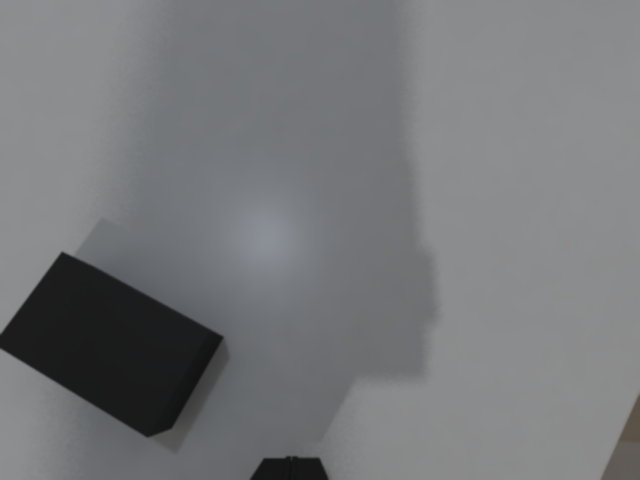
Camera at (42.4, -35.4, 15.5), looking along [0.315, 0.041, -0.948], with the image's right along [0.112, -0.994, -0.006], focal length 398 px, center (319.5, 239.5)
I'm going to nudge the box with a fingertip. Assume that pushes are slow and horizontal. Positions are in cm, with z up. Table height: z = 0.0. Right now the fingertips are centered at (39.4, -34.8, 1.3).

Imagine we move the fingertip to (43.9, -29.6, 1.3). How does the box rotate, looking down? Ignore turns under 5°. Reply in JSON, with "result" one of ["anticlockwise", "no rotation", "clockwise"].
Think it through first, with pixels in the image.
The push goes from (292, 471) to (165, 310).
In the image, it goes mostly up.
The center of mass is at (116, 340).
The push's line passes right of the center of mass.
Pushing up, right of the center of mass, turns it counterclockwise.
Answer: {"result": "anticlockwise"}
